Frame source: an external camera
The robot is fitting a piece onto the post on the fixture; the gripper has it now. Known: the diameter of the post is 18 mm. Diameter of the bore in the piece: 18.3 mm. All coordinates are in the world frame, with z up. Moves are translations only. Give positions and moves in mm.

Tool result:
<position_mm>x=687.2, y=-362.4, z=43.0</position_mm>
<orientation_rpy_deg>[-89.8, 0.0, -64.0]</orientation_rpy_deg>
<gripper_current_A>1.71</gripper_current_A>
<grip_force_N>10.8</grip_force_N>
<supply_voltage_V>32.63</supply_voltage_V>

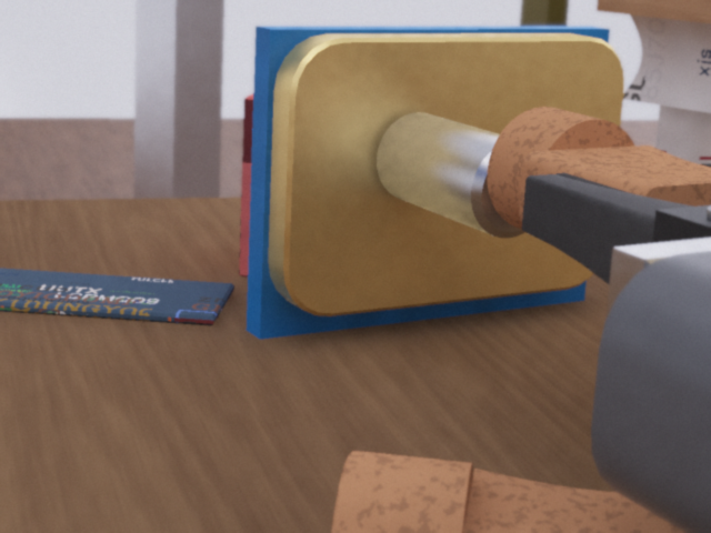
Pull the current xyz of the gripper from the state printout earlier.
x=687.2, y=-362.4, z=43.0

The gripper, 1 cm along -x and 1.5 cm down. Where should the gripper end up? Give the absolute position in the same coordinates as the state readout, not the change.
x=677.2, y=-362.4, z=28.0
